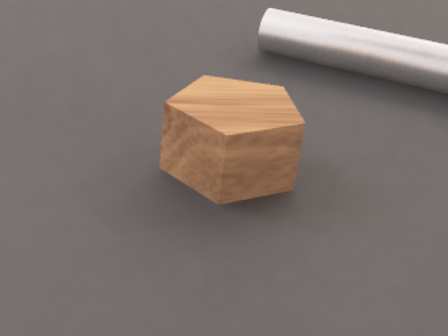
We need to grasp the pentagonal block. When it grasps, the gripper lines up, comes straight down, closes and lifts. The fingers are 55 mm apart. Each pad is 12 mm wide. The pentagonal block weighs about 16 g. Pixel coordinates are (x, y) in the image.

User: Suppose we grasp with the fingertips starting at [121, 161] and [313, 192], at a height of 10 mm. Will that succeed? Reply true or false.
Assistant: false
